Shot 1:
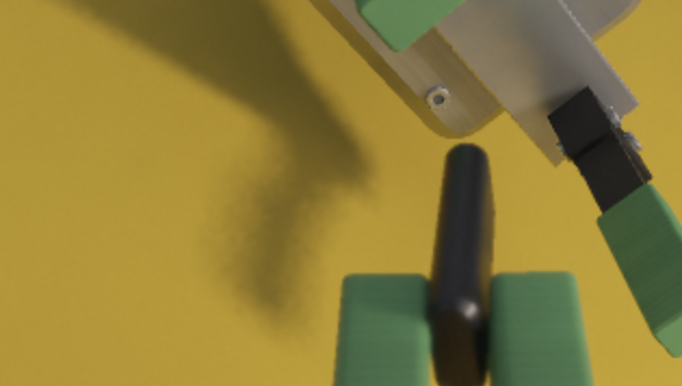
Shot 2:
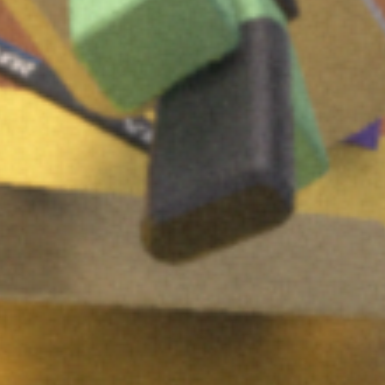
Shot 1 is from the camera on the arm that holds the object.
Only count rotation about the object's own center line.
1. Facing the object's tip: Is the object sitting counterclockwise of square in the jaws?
No

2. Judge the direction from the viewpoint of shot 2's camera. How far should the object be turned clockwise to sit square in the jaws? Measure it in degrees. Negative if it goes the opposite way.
-7

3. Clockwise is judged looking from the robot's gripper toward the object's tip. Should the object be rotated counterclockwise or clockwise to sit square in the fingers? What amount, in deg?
7 degrees clockwise

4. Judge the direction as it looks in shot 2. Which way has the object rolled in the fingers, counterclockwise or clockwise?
Clockwise
